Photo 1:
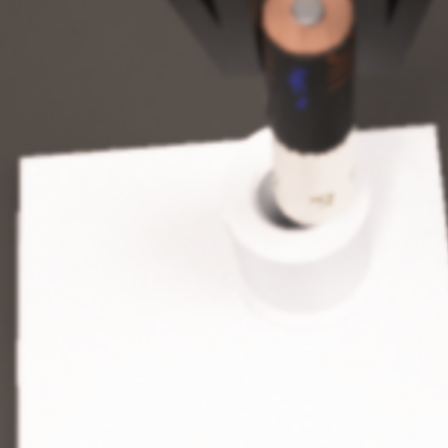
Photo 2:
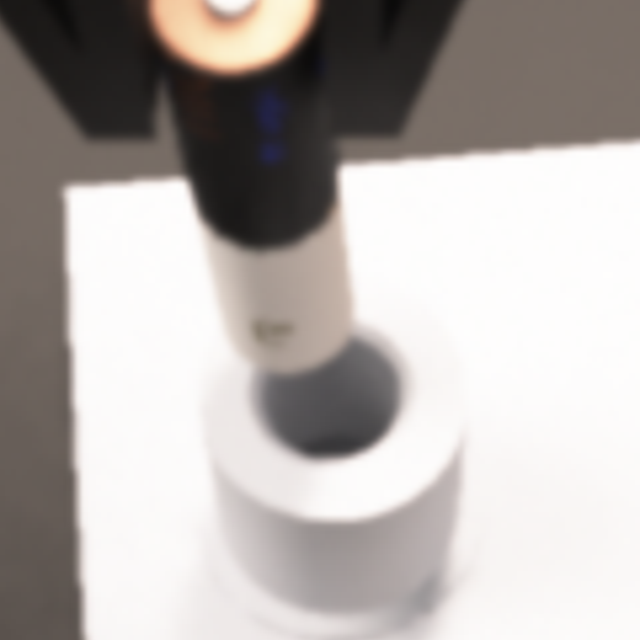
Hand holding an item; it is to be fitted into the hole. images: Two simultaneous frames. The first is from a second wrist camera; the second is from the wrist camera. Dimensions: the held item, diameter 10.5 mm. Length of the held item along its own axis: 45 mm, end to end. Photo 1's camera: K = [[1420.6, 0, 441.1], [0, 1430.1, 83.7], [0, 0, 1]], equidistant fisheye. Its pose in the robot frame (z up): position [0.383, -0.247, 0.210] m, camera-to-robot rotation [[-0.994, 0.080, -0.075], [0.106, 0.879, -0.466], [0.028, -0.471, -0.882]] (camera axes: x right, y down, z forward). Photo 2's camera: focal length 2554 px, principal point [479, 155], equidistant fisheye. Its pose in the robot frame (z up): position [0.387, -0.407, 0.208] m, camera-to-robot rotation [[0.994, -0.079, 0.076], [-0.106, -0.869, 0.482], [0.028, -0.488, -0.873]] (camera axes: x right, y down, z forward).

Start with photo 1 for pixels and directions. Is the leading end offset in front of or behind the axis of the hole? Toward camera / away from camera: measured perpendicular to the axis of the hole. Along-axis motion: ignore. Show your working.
Photo 1: leading end at [314, 189], hole at [295, 191]
Photo 2: leading end at [287, 310], hole at [331, 391]
Let g be the gap along the axis, d the offset away from photo 1's camera, and s the offset to the right in photo 1
s ≈ 2.6 mm
In photo 1 it looks -0.1 mm out along the axis: 0.41 g + 0.91 d - 0.01 s = -0.1
In photo 2 it looks 6.2 mm out along the axis: 0.41 g - 0.91 d - 0.09 s = 6.2
Solving: g = 7.8 mm, d = -3.6 mm
Answer: In front
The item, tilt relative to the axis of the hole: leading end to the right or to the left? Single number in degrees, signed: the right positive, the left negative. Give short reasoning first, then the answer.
Leading end at [314, 189]
30 mm back along its center line: [310, 78]
If it were straight, that would be at [300, 82]
The difference has a component of 9.6 px to the right
At about 8.74 px/mm, that's 9.6 / 8.74 = 1.1 mm
Its top leans asin(1.1 / 30) = 2° that way, so its leading end points to the left
Answer: -2
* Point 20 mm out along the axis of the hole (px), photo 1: [284, 126]
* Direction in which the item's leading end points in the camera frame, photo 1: [-0.06, 0.48, 0.87]
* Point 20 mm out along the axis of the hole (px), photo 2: [325, 275]
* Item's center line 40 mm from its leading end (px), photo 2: [239, 32]
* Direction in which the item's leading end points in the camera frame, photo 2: [0.01, 0.47, 0.88]
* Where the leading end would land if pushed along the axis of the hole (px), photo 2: [291, 354]
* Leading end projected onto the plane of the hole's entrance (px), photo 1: [317, 212]
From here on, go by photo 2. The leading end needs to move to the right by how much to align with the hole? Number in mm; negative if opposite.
2.9
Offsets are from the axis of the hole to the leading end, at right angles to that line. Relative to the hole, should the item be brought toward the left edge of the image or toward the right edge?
It should be brought toward the right edge.
